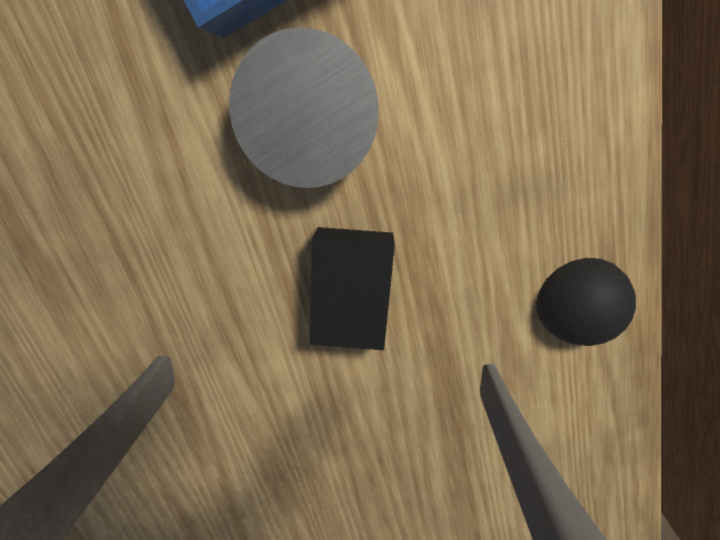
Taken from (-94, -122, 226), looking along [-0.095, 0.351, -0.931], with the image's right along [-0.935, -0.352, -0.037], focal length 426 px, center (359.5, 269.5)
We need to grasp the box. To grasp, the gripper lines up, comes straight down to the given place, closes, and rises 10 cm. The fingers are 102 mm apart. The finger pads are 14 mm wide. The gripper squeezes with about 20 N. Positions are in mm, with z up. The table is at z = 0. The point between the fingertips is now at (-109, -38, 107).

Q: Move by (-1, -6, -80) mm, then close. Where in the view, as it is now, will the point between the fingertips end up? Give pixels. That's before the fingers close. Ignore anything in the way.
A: (348, 272)

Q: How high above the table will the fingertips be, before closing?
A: 27 mm

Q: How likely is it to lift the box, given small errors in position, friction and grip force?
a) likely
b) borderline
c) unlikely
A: c
